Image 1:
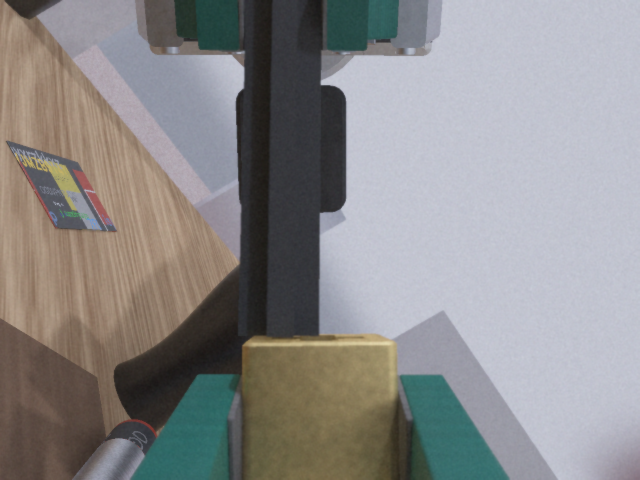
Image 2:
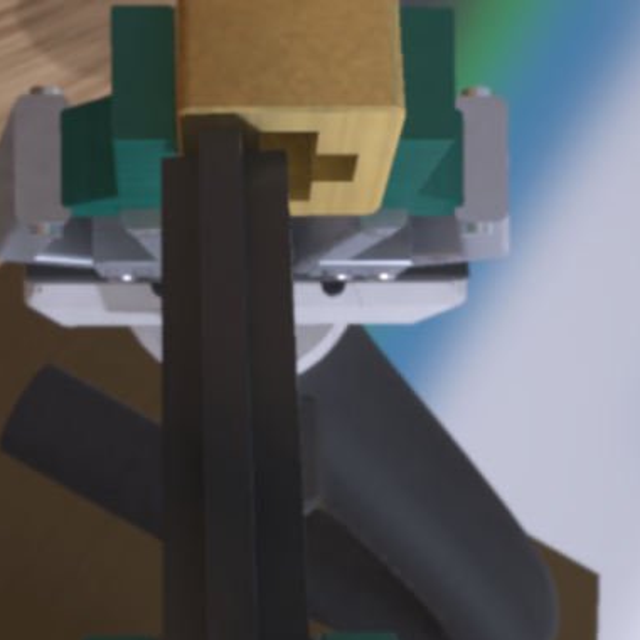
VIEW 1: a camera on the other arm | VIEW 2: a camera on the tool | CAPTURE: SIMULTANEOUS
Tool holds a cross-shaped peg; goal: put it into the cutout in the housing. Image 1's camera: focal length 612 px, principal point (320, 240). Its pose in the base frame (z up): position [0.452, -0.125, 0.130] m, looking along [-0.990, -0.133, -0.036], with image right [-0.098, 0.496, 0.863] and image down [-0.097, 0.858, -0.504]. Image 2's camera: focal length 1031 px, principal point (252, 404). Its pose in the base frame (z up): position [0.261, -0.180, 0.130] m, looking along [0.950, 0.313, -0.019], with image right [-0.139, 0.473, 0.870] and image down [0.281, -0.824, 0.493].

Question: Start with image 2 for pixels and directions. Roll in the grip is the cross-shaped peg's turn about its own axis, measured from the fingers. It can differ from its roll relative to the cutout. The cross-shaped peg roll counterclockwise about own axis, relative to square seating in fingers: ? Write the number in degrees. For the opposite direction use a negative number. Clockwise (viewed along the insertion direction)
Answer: 4.9
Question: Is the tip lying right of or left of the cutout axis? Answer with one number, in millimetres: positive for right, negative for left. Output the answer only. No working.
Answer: -6.3
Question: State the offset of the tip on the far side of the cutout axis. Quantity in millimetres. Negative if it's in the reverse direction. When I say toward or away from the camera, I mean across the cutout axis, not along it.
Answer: -1.8
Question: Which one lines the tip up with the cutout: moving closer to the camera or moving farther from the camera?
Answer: farther
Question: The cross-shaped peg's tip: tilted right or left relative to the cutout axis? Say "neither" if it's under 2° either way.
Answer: neither
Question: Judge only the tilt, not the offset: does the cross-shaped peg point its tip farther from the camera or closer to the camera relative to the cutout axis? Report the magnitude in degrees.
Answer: 1.2° farther
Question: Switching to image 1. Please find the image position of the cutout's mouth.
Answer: (318, 337)
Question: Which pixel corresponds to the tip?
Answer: (278, 335)
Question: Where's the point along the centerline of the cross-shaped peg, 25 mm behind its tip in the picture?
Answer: (280, 181)
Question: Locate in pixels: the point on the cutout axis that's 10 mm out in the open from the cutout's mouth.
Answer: (317, 273)
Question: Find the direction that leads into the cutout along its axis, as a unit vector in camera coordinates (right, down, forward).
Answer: [0.01, 1.00, -0.10]
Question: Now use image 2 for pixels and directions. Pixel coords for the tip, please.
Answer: (225, 163)
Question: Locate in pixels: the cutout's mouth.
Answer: (286, 168)
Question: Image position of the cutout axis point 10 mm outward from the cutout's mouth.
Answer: (288, 257)
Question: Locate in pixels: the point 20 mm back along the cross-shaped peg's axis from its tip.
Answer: (230, 347)
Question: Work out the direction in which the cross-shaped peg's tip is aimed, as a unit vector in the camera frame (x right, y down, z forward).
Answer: [-0.03, -0.95, 0.30]
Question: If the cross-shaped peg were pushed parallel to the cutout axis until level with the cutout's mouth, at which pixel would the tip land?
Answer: (225, 161)
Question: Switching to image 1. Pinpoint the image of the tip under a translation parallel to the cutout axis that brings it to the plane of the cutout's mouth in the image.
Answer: (278, 337)
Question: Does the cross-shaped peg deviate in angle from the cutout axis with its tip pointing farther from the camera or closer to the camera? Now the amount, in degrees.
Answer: 1.2° closer
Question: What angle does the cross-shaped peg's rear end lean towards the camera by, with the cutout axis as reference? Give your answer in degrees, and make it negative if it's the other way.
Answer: -1.2
